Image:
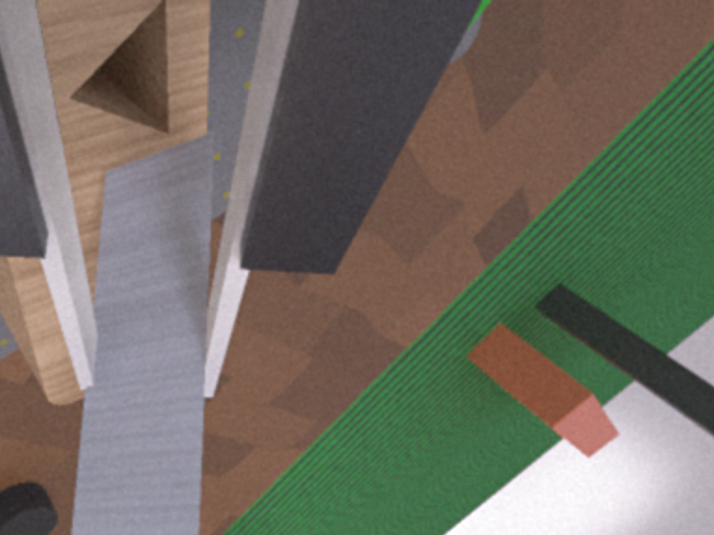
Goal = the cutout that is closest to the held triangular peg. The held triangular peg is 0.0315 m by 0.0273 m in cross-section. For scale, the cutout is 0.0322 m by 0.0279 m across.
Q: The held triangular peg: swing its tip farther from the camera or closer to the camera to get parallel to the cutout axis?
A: closer
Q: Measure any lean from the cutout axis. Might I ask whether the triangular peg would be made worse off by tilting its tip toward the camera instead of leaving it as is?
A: No
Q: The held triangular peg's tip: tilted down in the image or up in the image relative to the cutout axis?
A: up
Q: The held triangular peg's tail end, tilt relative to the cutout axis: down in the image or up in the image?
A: down
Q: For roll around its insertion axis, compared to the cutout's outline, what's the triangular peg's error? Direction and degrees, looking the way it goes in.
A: Counterclockwise 2°
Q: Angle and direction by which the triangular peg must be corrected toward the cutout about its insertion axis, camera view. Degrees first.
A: 2° clockwise
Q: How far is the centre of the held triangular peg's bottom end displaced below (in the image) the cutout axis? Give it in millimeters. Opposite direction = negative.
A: 11.0
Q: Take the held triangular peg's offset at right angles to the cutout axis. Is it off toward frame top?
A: No
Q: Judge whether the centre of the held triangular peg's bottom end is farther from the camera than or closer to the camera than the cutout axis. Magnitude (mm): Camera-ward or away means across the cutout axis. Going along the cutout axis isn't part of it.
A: farther, 15.2 mm
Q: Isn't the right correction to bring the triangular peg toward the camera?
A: Yes
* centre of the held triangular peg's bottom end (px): (174, 175)
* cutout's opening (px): (135, 79)
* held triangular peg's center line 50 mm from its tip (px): (164, 346)
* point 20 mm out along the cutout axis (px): (172, 111)
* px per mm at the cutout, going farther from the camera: 3.6
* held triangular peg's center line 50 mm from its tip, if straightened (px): (282, 278)
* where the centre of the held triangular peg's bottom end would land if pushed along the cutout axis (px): (147, 149)
